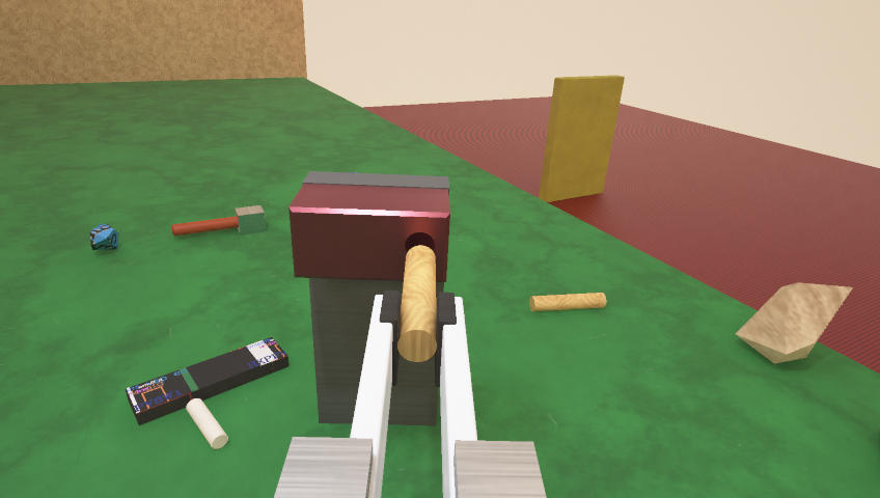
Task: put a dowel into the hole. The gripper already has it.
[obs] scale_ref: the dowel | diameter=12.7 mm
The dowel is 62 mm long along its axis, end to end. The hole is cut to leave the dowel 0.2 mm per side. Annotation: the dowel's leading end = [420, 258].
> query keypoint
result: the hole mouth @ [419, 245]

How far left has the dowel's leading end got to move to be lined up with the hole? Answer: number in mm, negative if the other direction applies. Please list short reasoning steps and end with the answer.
Tip at [420, 258], hole at [419, 245]
Gap along the axis ≈ 6.6 mm
Pushed straight in, it lands at [420, 252]
Its miss has a component of 1.2 px right
Scale that way ≈ 2.3 px/mm
Offset = 1.2 / 2.3 = 0.5 mm
Answer: 0.5

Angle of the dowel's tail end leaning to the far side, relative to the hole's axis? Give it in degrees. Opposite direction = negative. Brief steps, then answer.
If it were straight, the dowel would be seen about 27° from end-on
It's seen about 27° from end-on
Its tail end leans 27 - 27 = 0°
Answer: 0
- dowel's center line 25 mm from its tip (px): [419, 288]
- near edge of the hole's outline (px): [420, 232]
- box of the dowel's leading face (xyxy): [405, 245, 435, 271]
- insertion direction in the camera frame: [-0.02, -0.44, 0.90]
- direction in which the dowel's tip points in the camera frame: [-0.02, -0.44, 0.90]
